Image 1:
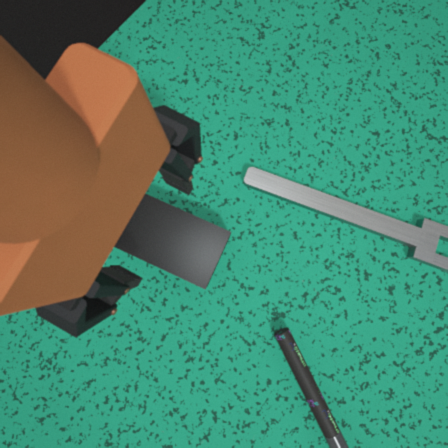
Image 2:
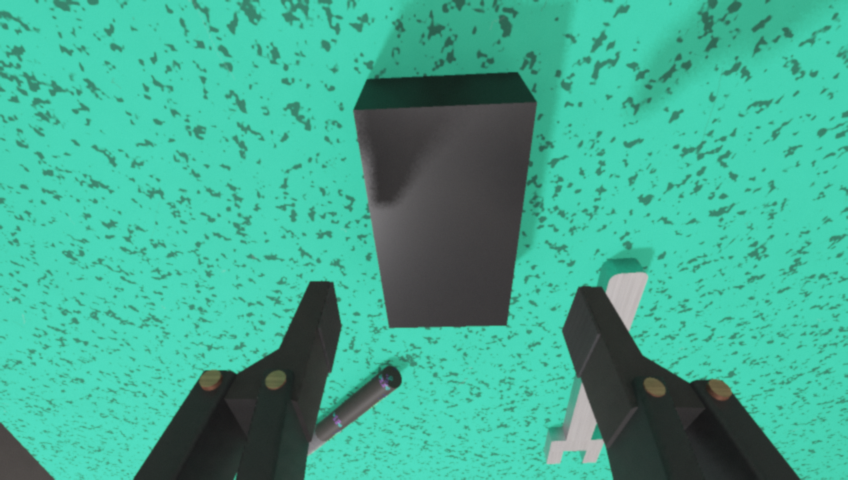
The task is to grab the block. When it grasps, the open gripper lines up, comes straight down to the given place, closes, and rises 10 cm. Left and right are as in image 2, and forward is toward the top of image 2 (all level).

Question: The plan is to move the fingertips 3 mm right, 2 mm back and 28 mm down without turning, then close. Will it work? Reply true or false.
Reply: false

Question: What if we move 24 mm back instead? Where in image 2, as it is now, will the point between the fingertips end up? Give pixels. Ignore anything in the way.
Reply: (450, 352)

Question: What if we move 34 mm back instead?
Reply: (449, 368)

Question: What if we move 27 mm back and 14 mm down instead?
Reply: (448, 327)

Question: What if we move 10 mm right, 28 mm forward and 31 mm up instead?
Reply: (511, 329)

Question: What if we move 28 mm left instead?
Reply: (366, 306)

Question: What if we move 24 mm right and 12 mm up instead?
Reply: (535, 337)

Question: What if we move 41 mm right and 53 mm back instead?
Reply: (546, 395)

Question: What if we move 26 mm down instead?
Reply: (450, 254)
